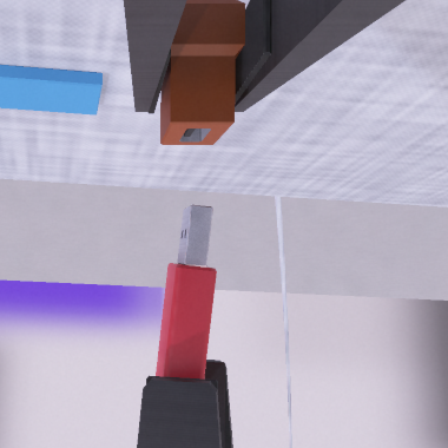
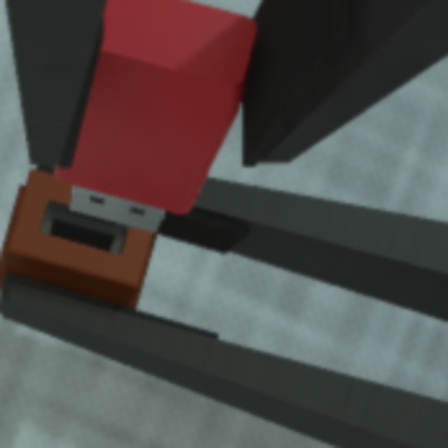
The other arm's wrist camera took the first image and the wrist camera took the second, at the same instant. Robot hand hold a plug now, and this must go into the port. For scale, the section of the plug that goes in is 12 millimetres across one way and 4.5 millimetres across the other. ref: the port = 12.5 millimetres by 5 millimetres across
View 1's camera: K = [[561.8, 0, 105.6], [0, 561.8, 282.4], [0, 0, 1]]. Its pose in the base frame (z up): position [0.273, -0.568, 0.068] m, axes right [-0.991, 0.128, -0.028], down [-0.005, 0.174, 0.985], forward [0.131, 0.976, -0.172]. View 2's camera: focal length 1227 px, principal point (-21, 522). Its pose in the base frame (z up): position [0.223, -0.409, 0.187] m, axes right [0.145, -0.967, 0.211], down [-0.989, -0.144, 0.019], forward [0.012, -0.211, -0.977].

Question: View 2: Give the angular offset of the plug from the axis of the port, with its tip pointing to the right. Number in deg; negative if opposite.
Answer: -1

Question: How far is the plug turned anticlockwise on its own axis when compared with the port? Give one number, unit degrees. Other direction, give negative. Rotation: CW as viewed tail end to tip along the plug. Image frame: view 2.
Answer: 0

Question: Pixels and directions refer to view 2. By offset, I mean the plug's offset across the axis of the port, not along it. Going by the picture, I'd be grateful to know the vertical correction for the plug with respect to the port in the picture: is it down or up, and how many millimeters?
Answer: Up, 1 mm

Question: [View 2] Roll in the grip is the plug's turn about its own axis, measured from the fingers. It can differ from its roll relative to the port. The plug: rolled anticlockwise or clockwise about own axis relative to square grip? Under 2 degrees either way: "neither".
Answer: Clockwise

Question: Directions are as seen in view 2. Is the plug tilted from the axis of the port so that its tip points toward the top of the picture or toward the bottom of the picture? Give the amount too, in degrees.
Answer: 6 degrees down

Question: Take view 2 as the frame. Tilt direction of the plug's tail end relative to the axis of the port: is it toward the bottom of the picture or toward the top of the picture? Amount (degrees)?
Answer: 6 degrees up
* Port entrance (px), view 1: (194, 135)
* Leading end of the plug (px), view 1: (197, 207)
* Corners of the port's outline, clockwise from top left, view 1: (186, 128), (211, 128), (201, 141), (178, 141)
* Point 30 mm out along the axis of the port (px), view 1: (193, 277)
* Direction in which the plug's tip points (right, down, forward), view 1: [0.11, -0.99, -0.06]
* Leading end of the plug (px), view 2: (116, 206)
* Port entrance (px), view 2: (84, 227)
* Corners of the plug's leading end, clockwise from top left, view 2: (76, 178), (164, 202), (155, 233), (68, 210)
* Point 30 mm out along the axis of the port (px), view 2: (106, 164)
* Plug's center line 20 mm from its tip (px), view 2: (137, 141)
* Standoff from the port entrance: 16 mm
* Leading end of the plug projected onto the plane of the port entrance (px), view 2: (104, 235)
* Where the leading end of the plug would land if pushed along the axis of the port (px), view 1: (198, 132)
